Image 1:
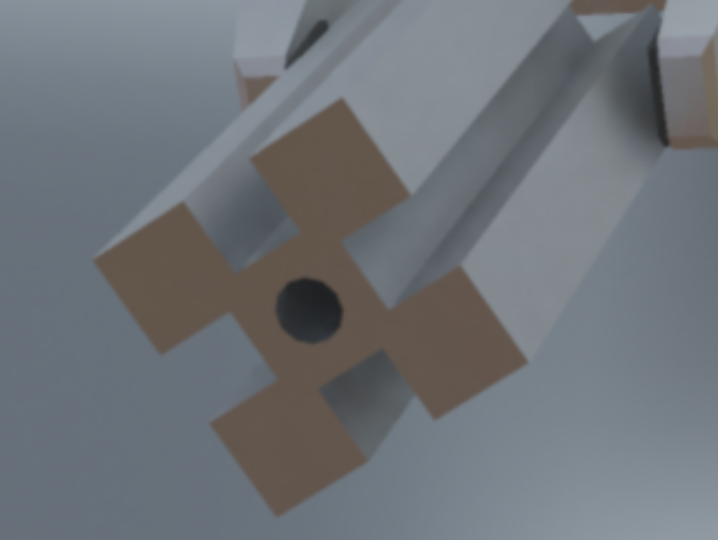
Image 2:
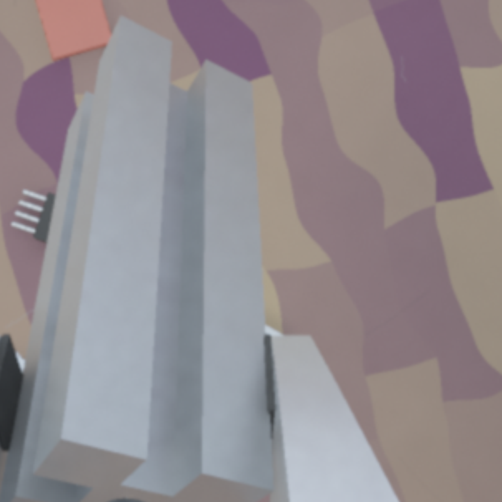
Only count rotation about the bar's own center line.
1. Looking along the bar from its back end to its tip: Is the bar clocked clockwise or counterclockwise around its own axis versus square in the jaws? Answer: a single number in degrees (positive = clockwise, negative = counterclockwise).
29

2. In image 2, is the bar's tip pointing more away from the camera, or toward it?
Away

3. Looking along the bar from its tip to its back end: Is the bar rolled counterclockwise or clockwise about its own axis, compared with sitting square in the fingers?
Counterclockwise

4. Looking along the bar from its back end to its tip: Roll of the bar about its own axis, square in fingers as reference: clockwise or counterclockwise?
Clockwise
